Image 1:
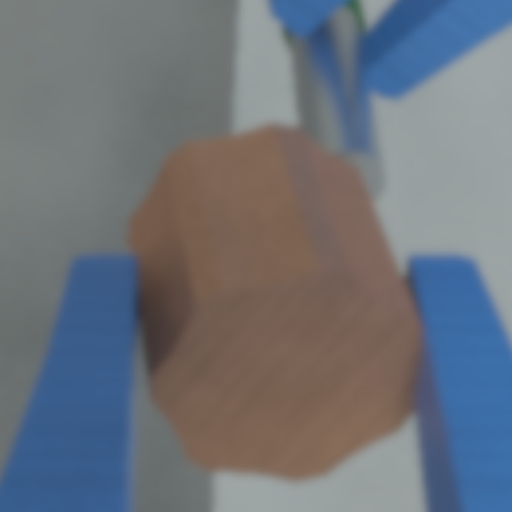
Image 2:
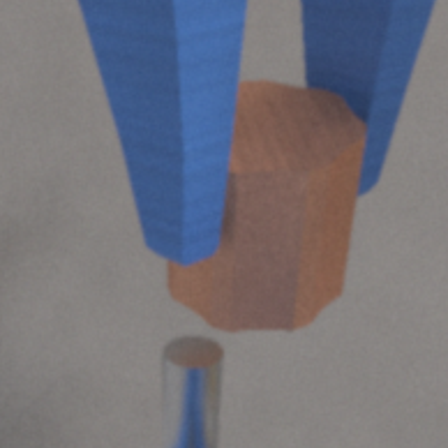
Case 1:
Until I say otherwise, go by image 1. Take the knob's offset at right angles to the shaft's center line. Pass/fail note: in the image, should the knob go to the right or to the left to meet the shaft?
To the right

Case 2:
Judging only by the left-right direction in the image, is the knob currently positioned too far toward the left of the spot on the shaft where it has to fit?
Yes

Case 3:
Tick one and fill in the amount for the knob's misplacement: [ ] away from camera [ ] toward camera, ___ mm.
Toward camera, 2 mm

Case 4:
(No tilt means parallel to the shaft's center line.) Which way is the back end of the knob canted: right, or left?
It's canted right.

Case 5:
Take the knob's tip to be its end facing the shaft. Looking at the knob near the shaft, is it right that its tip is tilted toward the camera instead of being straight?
No
